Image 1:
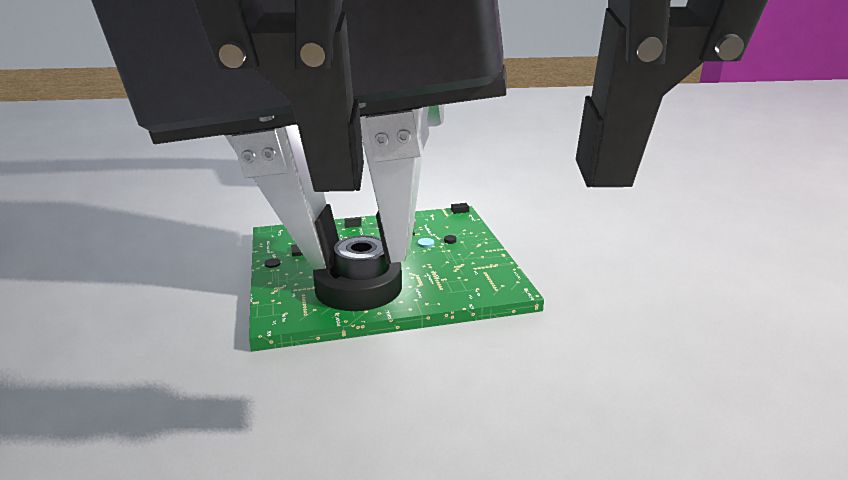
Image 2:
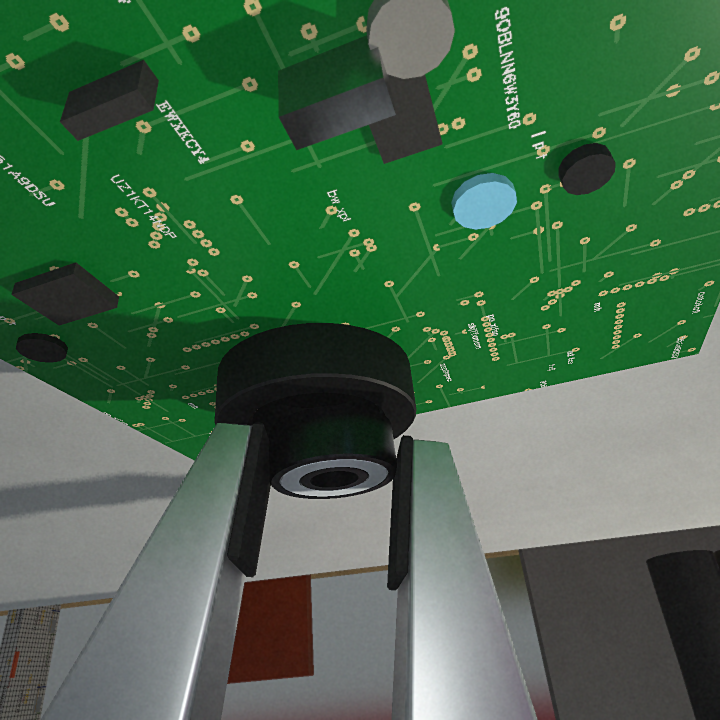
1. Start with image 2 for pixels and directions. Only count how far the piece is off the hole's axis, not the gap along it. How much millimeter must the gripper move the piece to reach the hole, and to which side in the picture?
2.4 mm to the left
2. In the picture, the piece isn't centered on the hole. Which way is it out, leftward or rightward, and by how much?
Rightward, 2.4 mm
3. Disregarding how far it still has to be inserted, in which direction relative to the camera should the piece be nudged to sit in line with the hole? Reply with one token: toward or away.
toward
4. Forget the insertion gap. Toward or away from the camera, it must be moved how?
Toward the camera
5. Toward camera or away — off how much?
1.6 mm away from the camera.
